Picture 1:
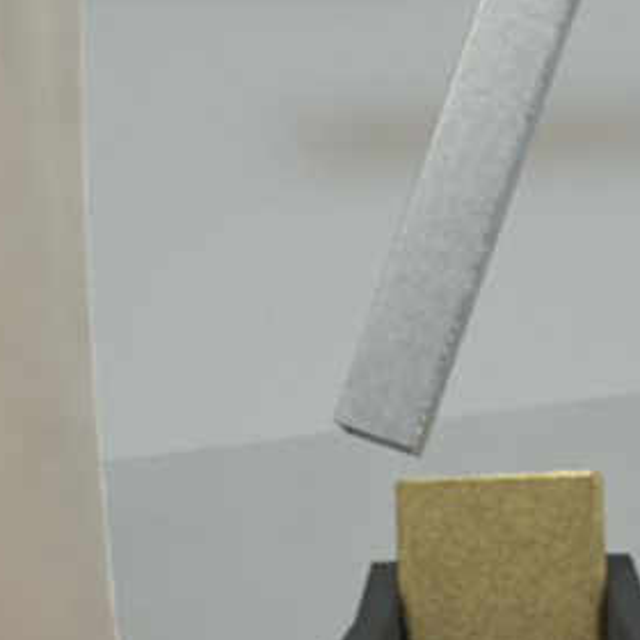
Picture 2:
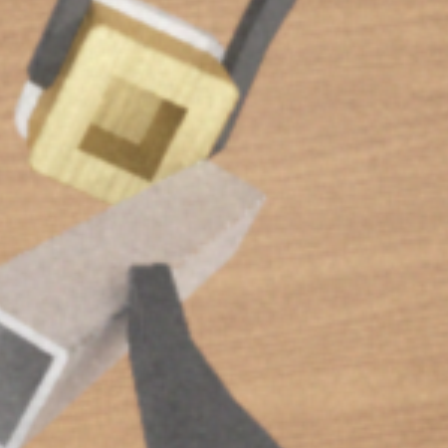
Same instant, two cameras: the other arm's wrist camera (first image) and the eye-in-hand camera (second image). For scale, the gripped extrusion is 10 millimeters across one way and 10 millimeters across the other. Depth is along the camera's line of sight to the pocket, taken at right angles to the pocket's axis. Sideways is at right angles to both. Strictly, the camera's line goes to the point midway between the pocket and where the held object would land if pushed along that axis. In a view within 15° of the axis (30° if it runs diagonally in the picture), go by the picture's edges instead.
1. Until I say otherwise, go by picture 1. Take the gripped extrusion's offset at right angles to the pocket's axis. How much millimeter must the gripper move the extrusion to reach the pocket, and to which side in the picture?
13.6 mm to the right
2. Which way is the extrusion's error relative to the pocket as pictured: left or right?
Left
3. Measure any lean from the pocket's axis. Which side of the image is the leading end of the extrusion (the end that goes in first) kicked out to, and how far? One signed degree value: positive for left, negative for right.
21.2°
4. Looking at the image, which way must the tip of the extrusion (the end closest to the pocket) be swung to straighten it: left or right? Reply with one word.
right
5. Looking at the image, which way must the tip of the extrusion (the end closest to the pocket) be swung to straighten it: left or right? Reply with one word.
right
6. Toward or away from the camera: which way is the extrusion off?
Away from the camera
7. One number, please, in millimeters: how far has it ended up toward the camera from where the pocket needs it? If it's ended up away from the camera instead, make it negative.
-4.4 mm
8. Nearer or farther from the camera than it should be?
farther
